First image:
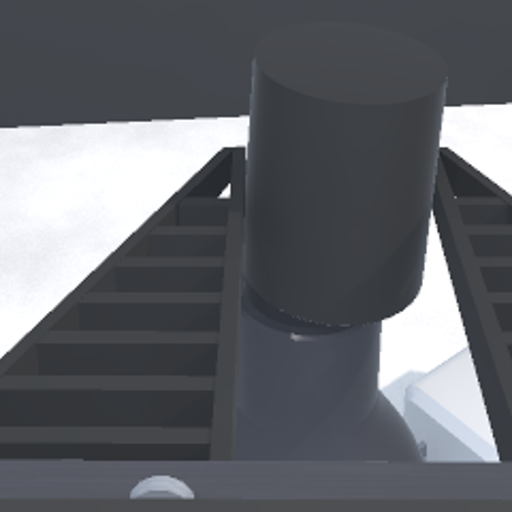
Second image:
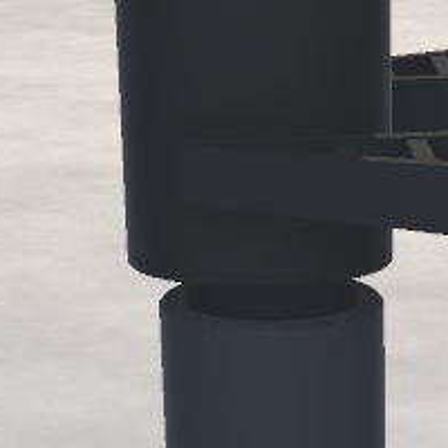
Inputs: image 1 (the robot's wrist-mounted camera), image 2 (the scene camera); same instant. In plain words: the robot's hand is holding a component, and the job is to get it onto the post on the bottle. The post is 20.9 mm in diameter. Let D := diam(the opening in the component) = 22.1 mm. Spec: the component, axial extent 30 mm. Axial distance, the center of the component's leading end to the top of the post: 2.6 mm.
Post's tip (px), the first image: (306, 284)
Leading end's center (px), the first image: (330, 264)
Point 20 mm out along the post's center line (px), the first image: (310, 152)
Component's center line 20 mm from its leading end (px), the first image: (343, 132)
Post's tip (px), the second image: (272, 296)
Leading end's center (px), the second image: (261, 261)
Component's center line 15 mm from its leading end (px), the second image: (256, 100)
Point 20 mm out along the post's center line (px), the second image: (266, 82)
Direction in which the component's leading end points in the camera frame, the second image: [-0.02, 0.95, 0.31]
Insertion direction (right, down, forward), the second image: [-0.03, 0.93, 0.36]
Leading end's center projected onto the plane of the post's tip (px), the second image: (262, 288)
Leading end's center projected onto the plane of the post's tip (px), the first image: (330, 281)

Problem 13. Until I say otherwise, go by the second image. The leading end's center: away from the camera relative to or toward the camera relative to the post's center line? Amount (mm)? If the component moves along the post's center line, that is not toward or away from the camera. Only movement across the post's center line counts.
Away, 3 mm

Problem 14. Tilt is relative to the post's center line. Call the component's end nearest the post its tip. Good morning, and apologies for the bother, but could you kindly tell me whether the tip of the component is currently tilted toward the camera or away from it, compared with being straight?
Toward

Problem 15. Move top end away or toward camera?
toward
